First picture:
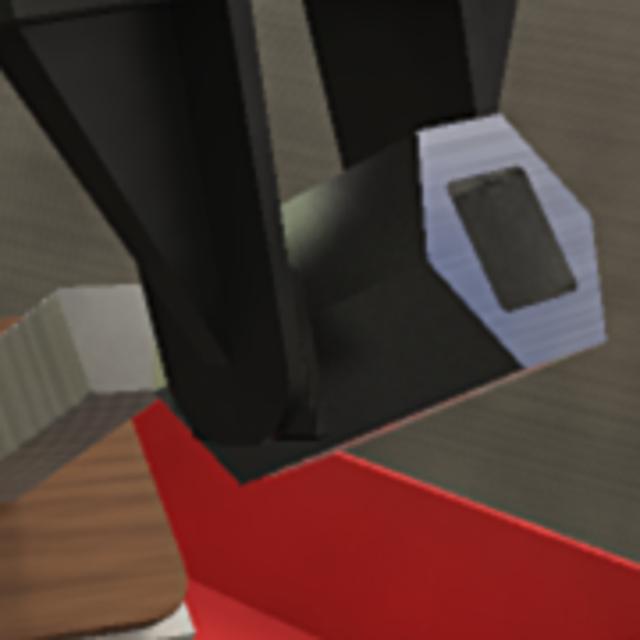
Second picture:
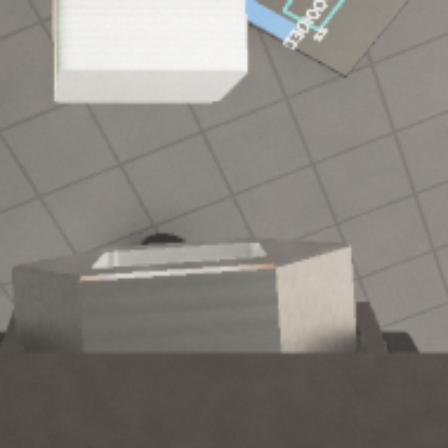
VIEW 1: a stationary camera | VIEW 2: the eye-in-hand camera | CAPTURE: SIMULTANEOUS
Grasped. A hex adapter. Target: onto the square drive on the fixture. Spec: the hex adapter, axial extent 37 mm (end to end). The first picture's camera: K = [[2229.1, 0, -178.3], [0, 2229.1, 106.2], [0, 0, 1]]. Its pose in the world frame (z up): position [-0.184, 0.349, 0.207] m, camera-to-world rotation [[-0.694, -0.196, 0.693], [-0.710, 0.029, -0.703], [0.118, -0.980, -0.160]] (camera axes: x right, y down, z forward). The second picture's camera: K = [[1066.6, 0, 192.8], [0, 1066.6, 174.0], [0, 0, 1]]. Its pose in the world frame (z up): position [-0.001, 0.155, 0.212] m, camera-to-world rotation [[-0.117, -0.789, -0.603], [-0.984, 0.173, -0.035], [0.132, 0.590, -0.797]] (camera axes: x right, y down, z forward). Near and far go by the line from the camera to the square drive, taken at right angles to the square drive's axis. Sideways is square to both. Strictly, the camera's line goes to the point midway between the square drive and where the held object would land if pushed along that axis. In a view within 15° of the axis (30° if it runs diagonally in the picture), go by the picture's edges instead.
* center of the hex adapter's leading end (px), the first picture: (236, 367)
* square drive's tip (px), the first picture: (117, 337)
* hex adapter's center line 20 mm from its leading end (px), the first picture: (375, 301)
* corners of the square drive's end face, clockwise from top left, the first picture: (54, 288), (141, 284), (180, 386), (92, 393)
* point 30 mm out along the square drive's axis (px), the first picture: (288, 207)
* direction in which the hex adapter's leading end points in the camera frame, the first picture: [-0.55, 0.41, 0.73]
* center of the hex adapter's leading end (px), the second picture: (180, 254)
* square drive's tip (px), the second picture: (145, 87)
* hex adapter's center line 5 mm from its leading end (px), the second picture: (184, 316)
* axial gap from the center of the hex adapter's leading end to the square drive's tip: 11.7 mm
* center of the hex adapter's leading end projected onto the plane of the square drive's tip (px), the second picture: (176, 108)
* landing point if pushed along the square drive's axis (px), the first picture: (170, 413)
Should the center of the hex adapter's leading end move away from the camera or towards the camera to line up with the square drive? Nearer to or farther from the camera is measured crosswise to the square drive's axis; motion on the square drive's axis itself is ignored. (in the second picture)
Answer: towards
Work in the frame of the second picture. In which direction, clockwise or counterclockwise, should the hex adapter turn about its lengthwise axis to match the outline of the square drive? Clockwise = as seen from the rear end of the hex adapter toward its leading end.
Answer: clockwise
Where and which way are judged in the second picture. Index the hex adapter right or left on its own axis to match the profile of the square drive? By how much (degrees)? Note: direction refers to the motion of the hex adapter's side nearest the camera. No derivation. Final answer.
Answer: 10° right
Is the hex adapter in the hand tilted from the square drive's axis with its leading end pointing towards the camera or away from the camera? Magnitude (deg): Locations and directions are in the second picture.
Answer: 7° towards
